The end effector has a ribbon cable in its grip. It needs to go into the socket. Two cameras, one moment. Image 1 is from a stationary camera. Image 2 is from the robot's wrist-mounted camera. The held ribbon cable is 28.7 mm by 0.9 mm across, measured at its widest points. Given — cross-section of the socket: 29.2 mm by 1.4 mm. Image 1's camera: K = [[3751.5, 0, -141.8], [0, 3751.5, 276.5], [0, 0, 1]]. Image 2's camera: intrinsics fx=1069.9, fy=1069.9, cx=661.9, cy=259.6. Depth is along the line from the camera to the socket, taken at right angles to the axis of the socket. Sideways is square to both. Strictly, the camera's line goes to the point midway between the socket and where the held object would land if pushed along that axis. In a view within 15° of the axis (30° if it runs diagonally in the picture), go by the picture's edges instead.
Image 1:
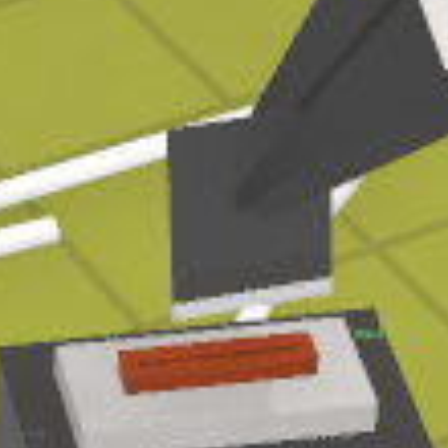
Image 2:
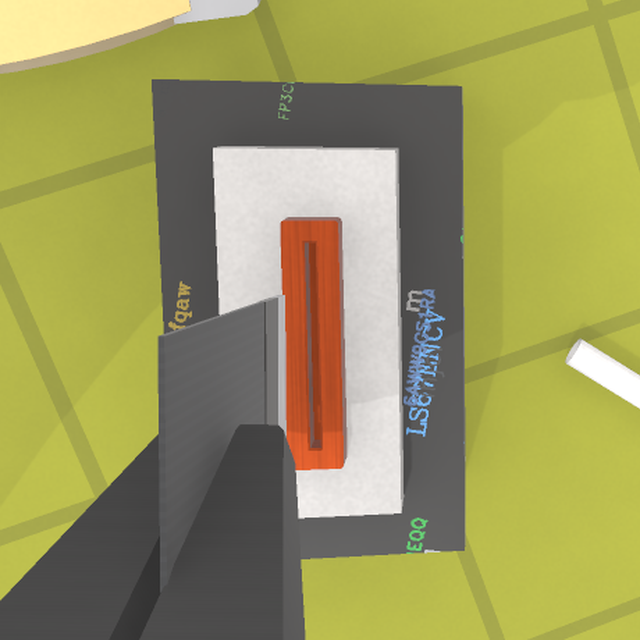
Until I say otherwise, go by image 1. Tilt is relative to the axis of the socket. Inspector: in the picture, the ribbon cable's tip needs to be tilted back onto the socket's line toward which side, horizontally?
Left

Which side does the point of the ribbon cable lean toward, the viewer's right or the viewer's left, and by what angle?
The viewer's right, 4°

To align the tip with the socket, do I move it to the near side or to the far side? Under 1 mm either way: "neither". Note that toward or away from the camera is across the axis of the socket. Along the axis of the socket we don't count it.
neither

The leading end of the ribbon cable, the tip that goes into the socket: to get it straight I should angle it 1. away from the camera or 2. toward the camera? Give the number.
2

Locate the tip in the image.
[252, 305]

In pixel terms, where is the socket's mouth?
[218, 354]

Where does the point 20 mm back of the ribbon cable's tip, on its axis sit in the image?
[251, 222]

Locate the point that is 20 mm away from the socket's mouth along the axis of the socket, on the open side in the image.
[225, 268]

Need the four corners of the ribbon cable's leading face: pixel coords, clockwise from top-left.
[174, 317], [329, 290], [330, 293], [175, 320]

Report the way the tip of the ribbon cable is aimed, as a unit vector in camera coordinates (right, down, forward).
[0.08, 0.72, 0.69]

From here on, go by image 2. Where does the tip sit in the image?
[282, 406]

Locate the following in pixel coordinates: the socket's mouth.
[312, 347]

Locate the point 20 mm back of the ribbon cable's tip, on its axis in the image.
[239, 440]

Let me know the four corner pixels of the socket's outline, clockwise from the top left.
[304, 242], [315, 242], [320, 448], [310, 448]

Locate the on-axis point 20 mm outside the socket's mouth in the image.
[289, 384]

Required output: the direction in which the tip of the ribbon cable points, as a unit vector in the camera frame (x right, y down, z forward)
[-0.12, -0.05, 0.99]

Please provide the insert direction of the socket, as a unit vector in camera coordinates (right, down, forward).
[-0.18, -0.15, 0.97]

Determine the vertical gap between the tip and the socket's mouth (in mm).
12.6 mm

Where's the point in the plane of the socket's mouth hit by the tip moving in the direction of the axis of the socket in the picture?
[297, 381]

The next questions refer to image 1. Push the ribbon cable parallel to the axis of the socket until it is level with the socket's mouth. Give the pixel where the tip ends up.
[247, 359]

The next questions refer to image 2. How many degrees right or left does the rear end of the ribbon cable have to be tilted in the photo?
6° right.

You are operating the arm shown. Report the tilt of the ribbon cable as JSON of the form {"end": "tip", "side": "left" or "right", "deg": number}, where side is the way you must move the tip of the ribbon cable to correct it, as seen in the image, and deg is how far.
{"end": "tip", "side": "left", "deg": 6}
